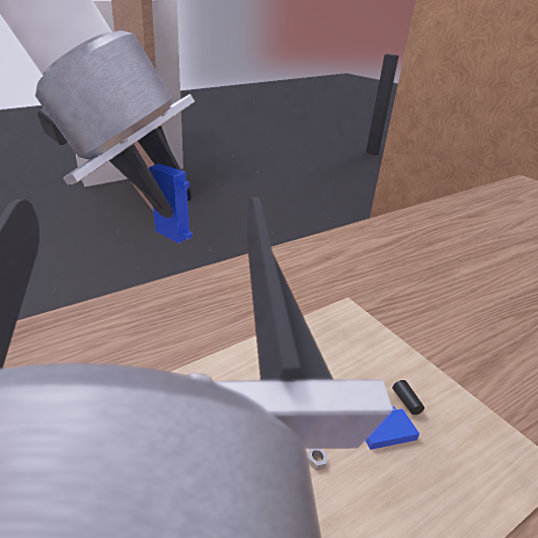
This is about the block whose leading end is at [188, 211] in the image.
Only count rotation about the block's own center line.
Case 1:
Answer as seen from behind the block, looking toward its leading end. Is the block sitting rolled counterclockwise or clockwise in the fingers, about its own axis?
Counterclockwise
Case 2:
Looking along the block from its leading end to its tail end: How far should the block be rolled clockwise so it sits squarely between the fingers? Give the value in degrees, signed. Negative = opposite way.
-17.2
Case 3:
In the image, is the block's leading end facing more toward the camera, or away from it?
Toward
